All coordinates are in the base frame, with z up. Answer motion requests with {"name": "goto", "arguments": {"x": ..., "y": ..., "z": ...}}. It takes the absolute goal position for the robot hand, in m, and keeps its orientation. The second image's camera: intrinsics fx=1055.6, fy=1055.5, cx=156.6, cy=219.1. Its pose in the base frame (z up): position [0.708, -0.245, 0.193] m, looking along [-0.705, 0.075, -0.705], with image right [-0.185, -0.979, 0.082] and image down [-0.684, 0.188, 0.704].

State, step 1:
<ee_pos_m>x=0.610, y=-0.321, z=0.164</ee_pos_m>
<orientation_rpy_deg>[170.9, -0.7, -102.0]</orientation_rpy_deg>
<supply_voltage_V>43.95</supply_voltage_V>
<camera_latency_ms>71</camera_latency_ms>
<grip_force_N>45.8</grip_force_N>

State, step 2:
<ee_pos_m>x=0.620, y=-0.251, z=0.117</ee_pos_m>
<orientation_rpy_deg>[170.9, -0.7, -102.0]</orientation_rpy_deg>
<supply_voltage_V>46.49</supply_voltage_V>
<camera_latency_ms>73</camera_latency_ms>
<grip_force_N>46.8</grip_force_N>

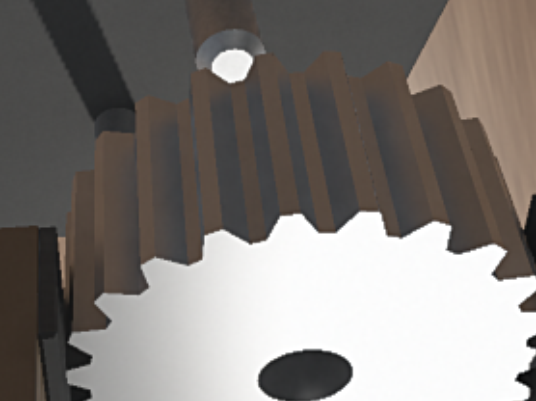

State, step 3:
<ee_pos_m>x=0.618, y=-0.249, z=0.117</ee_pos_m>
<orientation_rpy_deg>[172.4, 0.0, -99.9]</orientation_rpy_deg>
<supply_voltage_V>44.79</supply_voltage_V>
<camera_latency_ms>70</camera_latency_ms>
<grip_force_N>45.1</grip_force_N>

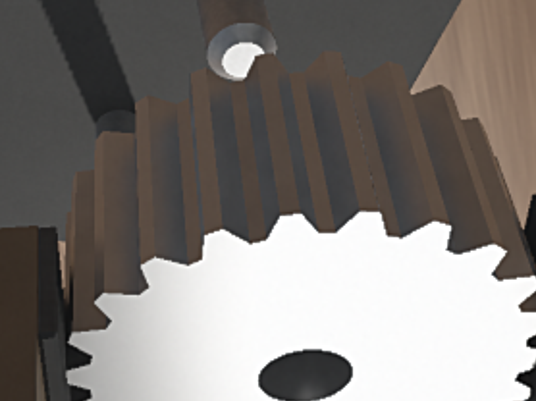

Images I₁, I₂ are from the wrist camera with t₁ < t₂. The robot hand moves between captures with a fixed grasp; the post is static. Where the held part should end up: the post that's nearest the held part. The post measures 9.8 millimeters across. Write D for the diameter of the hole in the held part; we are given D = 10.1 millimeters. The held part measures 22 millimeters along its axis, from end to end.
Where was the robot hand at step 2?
x=0.620, y=-0.251, z=0.117

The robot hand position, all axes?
x=0.618, y=-0.249, z=0.117

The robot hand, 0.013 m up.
{"name": "goto", "arguments": {"x": 0.618, "y": -0.249, "z": 0.130}}

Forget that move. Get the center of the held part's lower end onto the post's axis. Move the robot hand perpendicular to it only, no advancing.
{"name": "goto", "arguments": {"x": 0.618, "y": -0.249, "z": 0.117}}

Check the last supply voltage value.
44.79 V
